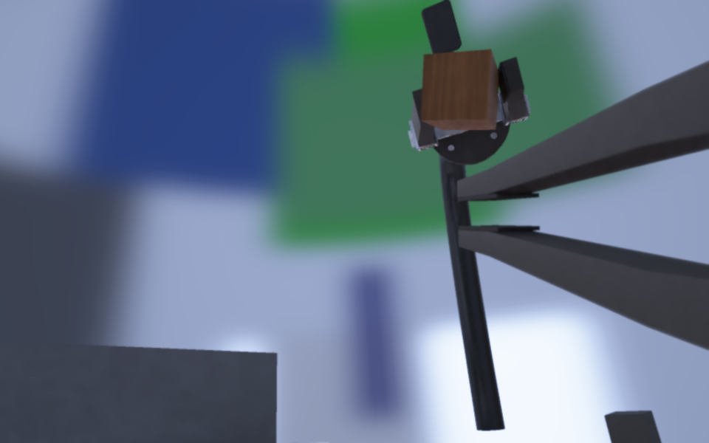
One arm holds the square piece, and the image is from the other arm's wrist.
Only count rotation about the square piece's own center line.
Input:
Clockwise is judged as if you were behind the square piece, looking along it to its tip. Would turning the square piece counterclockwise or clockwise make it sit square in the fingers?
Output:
Clockwise
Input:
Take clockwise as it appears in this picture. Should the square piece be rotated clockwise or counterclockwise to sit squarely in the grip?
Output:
Counterclockwise
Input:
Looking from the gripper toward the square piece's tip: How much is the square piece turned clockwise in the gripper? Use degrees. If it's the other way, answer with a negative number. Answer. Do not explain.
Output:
-17
